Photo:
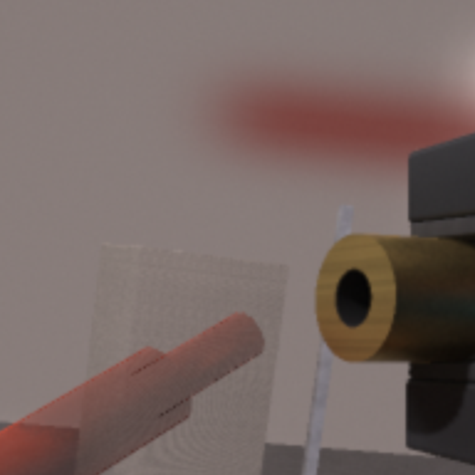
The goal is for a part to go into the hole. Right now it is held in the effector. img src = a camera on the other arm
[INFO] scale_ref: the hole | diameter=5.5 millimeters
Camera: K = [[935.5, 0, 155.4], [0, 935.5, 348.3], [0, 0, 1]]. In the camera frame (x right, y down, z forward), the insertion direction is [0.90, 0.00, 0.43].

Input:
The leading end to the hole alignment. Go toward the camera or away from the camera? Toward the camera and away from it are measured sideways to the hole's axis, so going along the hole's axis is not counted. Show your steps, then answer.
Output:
Leading end at [248, 333], hole at [352, 298]
Gap along the axis ≈ 3.0 mm
Pushed straight in, it lands at [271, 333]
Its miss has a component of 80.1 px away from the camera
Scale that way ≈ 5.63 px/mm
Offset = 80.1 / 5.63 = 14.2 mm
Answer: toward
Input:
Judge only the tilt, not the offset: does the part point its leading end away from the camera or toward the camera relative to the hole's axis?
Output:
away
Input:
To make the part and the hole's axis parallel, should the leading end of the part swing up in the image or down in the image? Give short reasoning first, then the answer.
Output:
Leading end at [248, 333]
20 mm back along its center line: [101, 422]
If it were straight, that would be at [75, 332]
The difference has a component of 89.5 px down in the image
At about 10.04 px/mm, that's 89.5 / 10.04 = 8.9 mm
Its tail end leans asin(8.9 / 20) = 26° that way, so its leading end points up in the image
Answer: down
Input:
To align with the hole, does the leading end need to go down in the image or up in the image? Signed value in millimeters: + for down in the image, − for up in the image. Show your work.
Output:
Leading end at [248, 333], hole at [352, 298]
Gap along the axis ≈ 3.0 mm
Pushed straight in, it lands at [271, 333]
Its miss has a component of 36.3 px down in the image
Scale that way ≈ 9.69 px/mm
Offset = 36.3 / 9.69 = 3.7 mm
Answer: -3.7
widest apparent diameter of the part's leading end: 48 px
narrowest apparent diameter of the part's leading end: 25 px
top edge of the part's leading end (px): [240, 311]
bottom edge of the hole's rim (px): [352, 326]
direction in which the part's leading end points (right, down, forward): [0.77, -0.45, 0.44]
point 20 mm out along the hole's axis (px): [166, 293]
